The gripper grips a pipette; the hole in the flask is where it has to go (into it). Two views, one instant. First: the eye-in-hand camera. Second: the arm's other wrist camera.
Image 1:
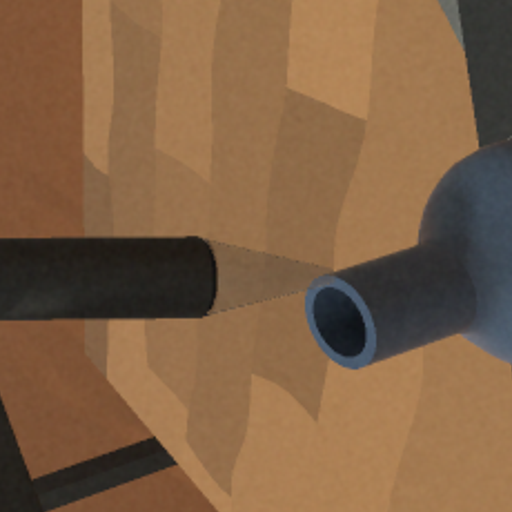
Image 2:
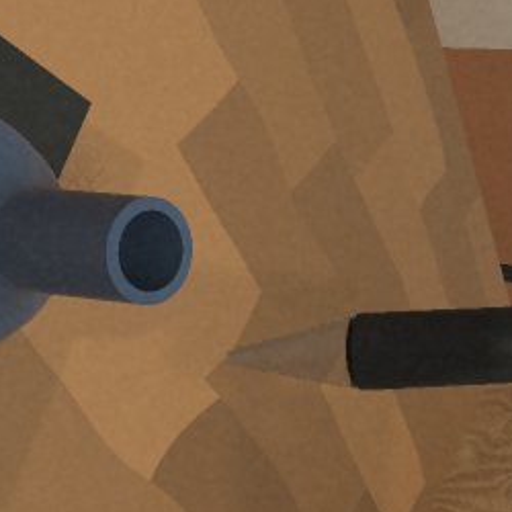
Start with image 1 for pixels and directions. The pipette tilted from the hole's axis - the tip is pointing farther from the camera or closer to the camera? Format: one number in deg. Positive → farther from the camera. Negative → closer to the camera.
-8
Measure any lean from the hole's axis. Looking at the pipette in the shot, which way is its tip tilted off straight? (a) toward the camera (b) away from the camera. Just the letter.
a
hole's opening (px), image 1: (338, 322)
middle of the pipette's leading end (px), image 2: (229, 357)
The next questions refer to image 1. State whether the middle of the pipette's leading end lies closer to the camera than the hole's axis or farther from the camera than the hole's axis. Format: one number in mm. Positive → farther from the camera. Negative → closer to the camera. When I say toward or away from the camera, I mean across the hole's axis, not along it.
-15.1
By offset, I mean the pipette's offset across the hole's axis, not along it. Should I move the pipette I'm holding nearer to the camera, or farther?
I should move it farther.
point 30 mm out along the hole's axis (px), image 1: (179, 376)
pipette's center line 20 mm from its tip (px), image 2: (362, 351)
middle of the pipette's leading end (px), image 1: (331, 276)
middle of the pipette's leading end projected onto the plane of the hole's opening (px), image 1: (381, 260)
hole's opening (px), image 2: (152, 251)
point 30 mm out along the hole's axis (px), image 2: (334, 269)
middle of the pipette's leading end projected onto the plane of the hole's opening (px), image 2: (179, 351)
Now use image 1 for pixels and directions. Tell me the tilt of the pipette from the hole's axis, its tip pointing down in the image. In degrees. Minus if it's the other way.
17
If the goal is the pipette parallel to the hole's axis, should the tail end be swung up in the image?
no
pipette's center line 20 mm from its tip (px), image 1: (196, 277)
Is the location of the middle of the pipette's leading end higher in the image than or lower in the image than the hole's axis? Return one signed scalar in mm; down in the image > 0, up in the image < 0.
-7.0
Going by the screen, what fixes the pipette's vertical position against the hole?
Bring it lower
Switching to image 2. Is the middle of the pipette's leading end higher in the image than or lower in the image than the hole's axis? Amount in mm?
14.5 mm lower
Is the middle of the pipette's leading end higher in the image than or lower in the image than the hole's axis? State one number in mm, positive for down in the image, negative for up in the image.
14.5
